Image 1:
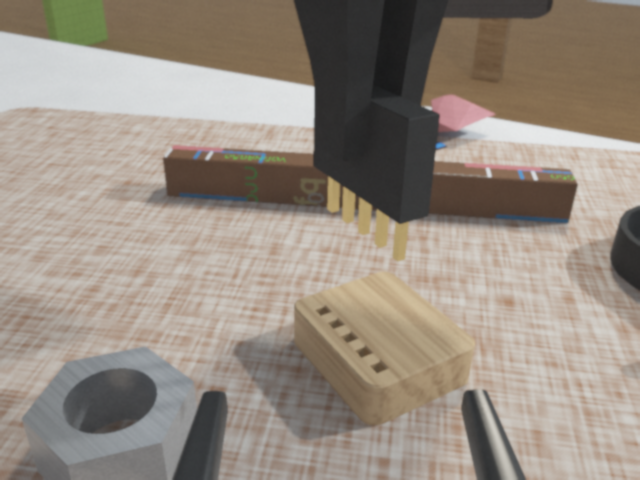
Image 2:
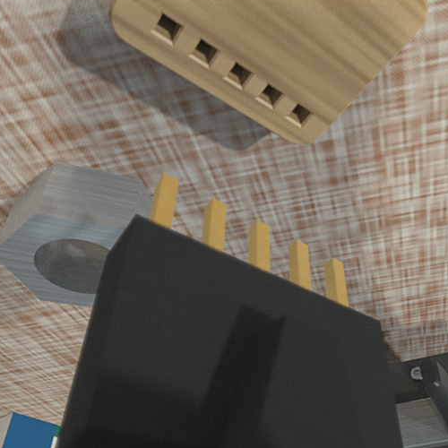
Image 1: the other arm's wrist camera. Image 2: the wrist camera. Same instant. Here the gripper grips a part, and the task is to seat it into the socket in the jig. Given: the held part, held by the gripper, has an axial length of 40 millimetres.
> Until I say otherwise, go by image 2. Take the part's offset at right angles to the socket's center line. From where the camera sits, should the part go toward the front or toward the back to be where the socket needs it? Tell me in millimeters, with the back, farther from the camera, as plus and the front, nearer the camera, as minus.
-2.8 mm

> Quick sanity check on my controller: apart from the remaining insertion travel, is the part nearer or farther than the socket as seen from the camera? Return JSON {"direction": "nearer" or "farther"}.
{"direction": "farther"}

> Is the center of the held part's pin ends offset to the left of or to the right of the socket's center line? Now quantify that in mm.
4.1 mm right
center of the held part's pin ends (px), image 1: (363, 232)
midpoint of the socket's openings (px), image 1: (348, 336)
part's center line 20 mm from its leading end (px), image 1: (367, 166)
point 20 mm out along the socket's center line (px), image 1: (351, 284)
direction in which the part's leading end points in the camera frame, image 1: [-0.02, 0.87, 0.49]
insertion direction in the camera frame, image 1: [-0.02, 0.86, 0.51]
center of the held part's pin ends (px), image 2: (259, 227)
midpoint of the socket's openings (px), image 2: (238, 75)
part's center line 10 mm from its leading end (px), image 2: (258, 274)
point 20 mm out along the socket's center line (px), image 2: (236, 134)
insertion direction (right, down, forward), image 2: [-0.07, -0.78, 0.62]
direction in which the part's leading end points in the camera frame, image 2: [-0.07, -0.77, 0.64]
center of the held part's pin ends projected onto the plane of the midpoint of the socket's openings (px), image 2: (258, 89)
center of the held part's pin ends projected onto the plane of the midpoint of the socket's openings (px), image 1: (357, 345)

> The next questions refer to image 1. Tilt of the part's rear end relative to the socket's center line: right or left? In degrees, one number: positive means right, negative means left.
0
